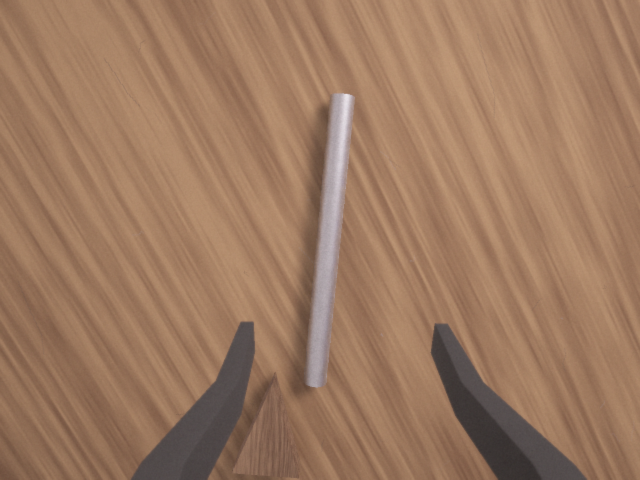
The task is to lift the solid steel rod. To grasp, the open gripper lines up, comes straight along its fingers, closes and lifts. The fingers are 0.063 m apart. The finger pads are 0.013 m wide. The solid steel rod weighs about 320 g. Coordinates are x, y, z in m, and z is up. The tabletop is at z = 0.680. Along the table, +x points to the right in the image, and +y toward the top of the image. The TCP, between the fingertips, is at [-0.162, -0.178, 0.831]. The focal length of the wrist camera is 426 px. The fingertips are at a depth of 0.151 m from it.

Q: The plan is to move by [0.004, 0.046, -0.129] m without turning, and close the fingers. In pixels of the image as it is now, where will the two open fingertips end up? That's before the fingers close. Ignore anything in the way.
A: [288, 196] and [386, 197]

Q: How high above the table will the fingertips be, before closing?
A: 0.022 m

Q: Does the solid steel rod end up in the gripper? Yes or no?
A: No

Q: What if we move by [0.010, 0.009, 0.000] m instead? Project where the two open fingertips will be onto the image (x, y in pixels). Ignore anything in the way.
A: [283, 313] and [463, 314]
